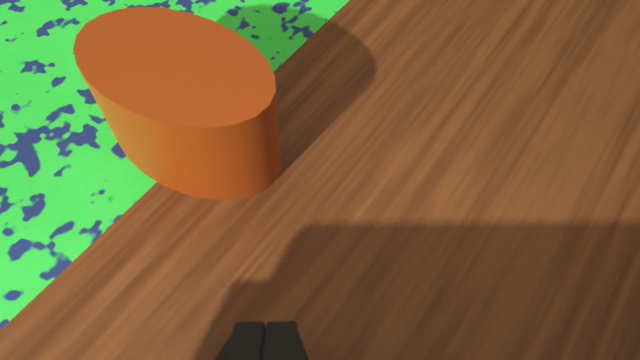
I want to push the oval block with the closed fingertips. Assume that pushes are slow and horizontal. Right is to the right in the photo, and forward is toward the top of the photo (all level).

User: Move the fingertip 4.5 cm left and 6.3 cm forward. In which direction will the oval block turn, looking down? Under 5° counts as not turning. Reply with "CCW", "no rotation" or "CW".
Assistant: CW
